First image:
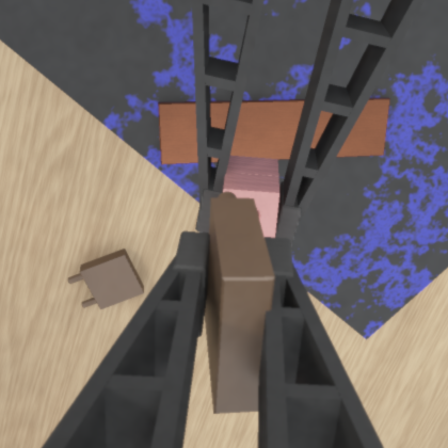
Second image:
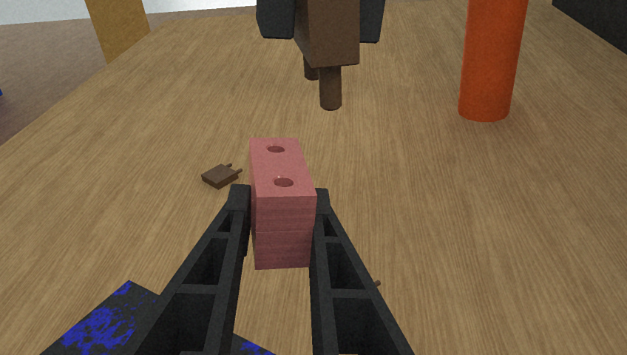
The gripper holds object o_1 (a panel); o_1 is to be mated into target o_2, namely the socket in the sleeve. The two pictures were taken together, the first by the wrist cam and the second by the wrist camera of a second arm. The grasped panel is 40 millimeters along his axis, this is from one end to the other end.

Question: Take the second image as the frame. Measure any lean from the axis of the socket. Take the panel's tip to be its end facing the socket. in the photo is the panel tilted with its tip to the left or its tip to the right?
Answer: right
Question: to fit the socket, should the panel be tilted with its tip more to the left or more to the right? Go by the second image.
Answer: left
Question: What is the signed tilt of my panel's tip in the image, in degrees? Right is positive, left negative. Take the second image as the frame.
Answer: 8°
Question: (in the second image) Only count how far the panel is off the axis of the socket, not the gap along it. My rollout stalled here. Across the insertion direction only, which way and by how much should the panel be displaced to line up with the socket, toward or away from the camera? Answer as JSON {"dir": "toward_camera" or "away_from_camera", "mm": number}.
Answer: {"dir": "away_from_camera", "mm": 17.6}
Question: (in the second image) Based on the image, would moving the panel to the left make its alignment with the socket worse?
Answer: No
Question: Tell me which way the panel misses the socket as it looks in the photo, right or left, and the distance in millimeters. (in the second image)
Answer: Right, 9.3 millimeters
